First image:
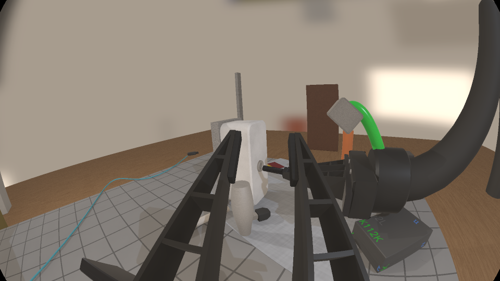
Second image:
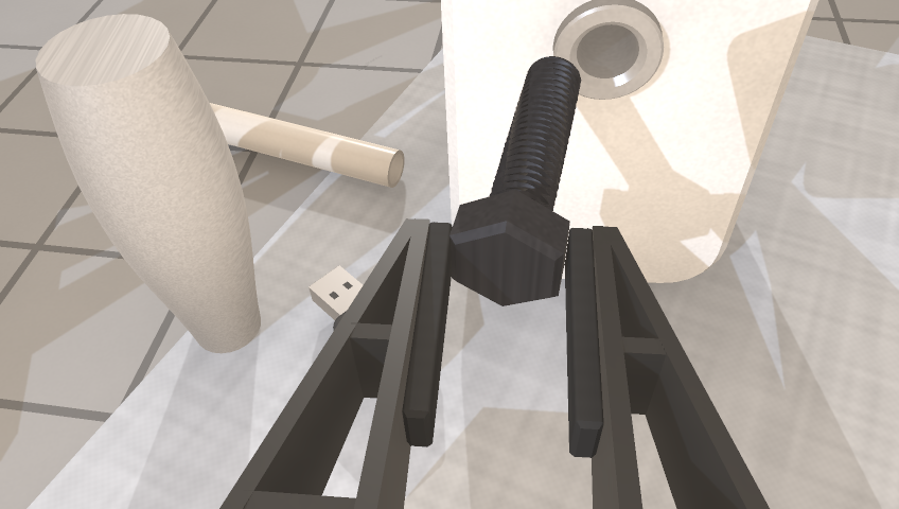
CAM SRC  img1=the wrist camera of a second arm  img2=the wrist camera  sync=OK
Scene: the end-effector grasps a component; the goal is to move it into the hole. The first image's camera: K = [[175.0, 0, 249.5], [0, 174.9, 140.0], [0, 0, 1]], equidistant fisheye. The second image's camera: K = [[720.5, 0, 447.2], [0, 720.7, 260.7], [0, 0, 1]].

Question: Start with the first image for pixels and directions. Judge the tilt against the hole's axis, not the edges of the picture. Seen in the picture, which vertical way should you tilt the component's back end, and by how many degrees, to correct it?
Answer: Up, 4°

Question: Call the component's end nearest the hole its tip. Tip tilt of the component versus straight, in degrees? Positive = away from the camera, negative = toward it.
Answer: +8°

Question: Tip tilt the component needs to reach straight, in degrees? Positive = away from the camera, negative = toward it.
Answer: -8°

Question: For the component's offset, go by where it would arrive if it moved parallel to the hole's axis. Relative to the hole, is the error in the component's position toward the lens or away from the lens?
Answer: Toward the lens

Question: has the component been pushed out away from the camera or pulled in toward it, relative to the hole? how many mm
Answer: pulled in toward the camera, 7.9 mm

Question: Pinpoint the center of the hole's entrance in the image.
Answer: (261, 166)

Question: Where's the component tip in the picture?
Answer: (263, 168)

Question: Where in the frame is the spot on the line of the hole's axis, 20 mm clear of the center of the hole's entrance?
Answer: (274, 167)

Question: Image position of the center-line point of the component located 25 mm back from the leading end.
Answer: (280, 171)

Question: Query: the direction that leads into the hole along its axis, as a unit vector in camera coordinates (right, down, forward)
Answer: [-0.88, -0.05, 0.48]

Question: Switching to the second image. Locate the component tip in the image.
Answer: (553, 79)

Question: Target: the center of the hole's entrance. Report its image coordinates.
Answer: (608, 56)

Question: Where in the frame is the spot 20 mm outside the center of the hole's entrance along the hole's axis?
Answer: (616, 142)

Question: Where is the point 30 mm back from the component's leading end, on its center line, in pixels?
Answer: (515, 227)

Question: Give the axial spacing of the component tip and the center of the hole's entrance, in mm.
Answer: 7.5 mm

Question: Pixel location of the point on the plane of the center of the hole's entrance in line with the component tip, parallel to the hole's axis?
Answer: (553, 49)

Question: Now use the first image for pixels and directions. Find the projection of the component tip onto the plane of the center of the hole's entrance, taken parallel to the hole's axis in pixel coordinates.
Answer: (258, 167)
